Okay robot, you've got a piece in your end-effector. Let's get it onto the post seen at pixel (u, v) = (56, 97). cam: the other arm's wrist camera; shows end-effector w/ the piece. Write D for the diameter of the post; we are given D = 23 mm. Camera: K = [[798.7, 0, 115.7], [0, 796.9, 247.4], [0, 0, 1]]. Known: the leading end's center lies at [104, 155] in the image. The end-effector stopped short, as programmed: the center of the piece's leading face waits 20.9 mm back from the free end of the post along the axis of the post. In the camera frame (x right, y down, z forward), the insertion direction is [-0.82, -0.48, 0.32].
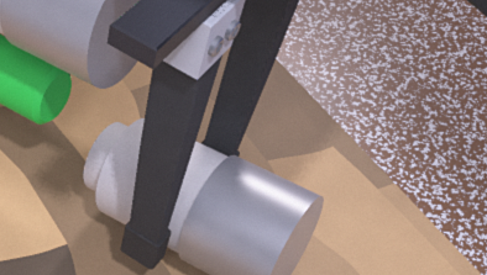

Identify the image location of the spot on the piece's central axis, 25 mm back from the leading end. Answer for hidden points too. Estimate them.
[160, 183]
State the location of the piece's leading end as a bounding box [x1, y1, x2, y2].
[83, 121, 124, 187]
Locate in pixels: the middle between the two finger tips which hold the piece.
[178, 212]
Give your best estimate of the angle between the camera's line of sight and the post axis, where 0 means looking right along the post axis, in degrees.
62.6
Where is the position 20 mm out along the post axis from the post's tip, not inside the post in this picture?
[100, 121]
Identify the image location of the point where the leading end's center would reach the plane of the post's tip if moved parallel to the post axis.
[60, 131]
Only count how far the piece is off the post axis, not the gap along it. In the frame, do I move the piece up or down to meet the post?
up
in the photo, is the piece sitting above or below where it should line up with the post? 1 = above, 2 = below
2
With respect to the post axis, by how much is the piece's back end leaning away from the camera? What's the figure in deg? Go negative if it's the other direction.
-1.8
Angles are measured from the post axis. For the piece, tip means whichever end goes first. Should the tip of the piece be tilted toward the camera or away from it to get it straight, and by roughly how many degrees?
Toward the camera, 1.8°
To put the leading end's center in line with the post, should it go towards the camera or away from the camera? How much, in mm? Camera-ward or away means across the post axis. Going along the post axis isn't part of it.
15.5 mm towards
